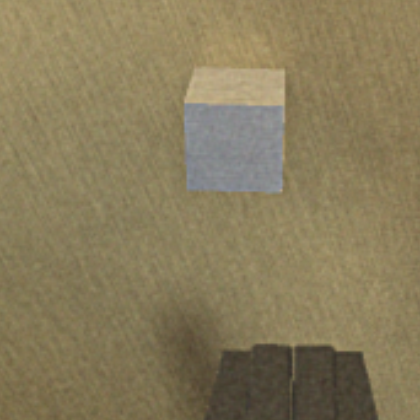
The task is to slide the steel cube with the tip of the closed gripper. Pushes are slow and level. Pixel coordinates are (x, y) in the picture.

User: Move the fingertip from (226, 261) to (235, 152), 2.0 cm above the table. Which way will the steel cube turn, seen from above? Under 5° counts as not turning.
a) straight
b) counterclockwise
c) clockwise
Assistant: a
